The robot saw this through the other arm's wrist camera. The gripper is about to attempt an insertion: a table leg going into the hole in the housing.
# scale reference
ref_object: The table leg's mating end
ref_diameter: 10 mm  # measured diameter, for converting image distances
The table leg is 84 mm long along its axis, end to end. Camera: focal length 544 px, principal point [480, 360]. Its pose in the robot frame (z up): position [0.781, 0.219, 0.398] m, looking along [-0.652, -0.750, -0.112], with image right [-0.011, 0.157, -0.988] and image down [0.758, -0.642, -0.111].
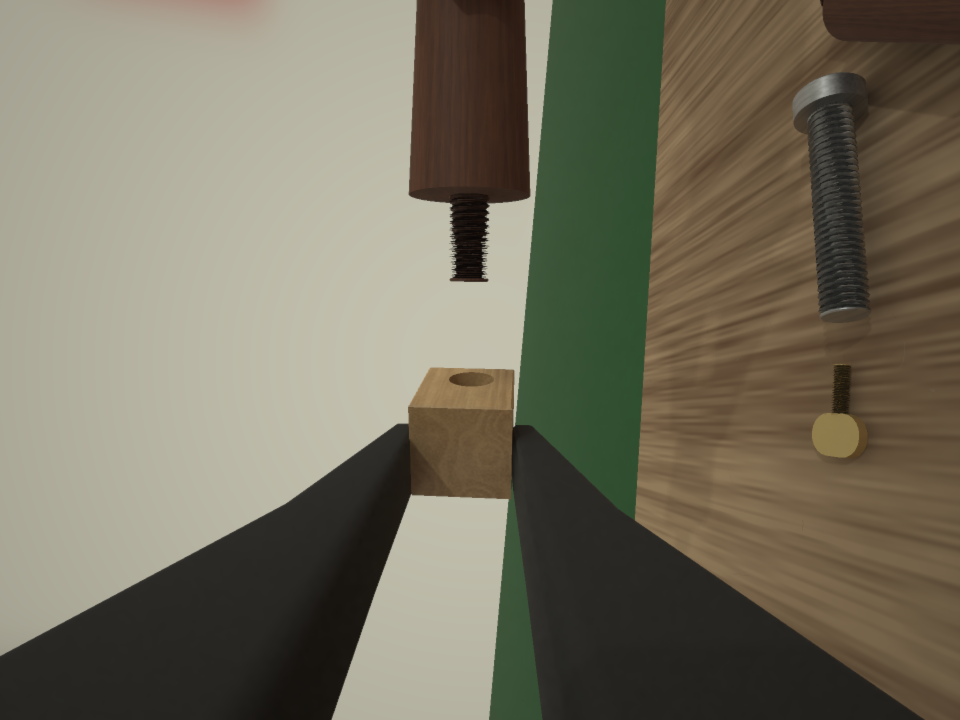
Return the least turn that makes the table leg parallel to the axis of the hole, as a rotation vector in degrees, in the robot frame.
[0, 1, -7]

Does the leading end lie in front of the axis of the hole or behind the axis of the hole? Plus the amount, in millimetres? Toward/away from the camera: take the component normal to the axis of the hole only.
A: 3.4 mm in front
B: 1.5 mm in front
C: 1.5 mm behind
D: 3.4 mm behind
C

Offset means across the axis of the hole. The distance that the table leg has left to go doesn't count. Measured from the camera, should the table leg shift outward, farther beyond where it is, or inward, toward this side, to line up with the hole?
Inward

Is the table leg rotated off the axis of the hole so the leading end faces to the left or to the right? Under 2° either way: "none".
none

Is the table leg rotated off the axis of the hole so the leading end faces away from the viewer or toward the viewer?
toward

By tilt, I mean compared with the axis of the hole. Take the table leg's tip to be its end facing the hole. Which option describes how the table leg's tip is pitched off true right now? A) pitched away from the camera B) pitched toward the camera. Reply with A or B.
B

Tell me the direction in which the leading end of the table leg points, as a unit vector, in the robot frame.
[0.65, -0.75, -0.12]

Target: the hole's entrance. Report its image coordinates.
[471, 379]

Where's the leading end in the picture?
[469, 281]

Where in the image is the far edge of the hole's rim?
[471, 372]

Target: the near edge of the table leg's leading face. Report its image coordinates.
[469, 281]

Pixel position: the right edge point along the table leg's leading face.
[488, 281]

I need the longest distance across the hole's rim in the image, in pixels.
45

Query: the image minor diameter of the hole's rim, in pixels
14

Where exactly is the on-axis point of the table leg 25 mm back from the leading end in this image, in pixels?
[469, 175]

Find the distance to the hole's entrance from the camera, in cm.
13.9 cm

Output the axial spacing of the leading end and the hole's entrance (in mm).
24.8

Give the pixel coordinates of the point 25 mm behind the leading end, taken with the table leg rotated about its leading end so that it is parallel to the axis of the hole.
[468, 174]

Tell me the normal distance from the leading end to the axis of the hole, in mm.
1.6
